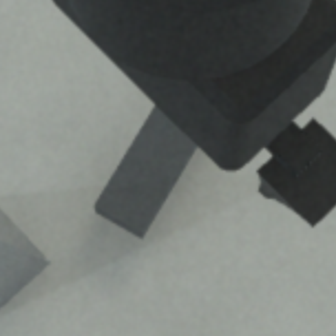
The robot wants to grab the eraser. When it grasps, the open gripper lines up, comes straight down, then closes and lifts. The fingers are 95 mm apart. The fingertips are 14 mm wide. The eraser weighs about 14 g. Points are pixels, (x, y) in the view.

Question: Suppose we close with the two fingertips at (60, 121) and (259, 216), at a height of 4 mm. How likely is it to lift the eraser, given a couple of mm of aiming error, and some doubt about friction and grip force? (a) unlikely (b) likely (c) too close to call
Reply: b
